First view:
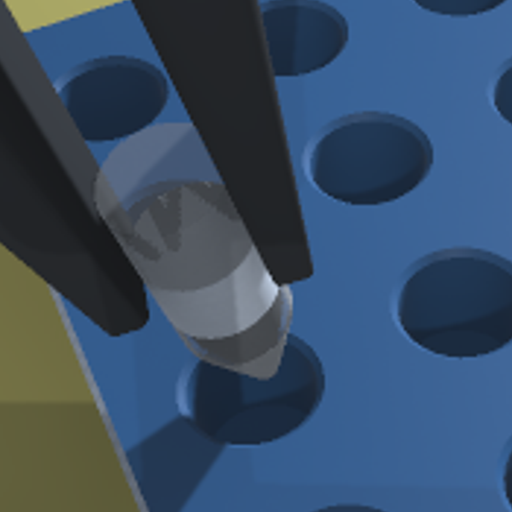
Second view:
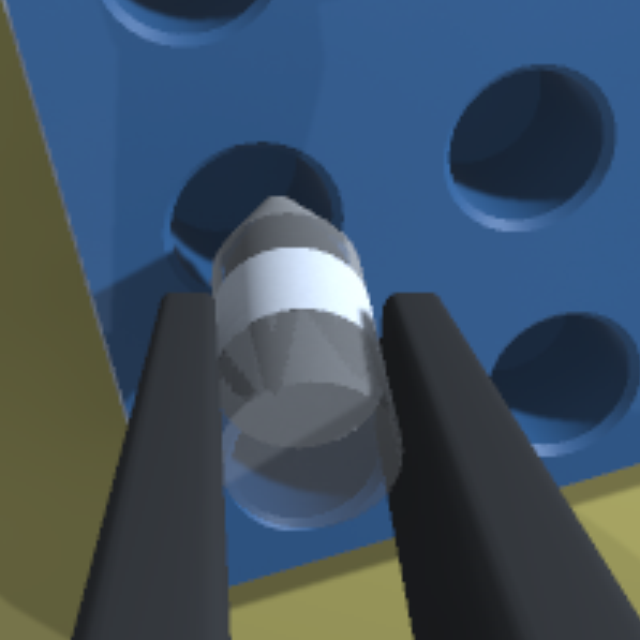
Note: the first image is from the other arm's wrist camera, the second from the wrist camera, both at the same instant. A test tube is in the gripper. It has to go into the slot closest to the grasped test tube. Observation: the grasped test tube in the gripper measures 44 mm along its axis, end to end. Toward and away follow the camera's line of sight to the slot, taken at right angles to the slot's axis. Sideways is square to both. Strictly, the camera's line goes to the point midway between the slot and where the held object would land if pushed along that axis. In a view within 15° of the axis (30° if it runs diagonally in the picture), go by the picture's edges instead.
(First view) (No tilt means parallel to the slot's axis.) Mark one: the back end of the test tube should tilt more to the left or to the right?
right
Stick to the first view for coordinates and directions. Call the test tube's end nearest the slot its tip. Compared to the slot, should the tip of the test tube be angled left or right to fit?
Left.
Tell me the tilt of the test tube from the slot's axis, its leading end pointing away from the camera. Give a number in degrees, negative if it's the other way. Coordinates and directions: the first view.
4
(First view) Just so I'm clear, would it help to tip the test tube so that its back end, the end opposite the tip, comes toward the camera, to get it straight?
No
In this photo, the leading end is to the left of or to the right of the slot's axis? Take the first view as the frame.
right
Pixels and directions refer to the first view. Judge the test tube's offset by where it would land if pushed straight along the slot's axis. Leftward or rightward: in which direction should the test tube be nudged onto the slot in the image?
Leftward
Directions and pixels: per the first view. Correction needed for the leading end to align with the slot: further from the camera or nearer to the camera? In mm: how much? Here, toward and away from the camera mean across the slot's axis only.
2.3 mm nearer
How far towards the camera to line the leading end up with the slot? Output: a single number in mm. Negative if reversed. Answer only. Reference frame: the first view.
2.3
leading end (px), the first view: (265, 367)
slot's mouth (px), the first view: (250, 385)
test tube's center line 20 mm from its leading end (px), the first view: (224, 293)
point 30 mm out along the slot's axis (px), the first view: (215, 246)
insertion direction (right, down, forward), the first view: [0.05, 0.50, 0.87]
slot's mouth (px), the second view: (254, 227)
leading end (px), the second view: (277, 210)
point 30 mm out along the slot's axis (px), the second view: (316, 360)
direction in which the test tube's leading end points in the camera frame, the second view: [0.00, -0.41, 0.91]
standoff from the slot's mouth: 0.5 mm
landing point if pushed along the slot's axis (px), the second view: (276, 208)
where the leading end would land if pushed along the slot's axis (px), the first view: (265, 369)
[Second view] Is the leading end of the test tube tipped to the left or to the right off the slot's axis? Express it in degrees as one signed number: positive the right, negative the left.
10
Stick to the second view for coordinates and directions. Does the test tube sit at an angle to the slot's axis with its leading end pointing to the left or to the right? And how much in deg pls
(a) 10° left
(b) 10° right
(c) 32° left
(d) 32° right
b
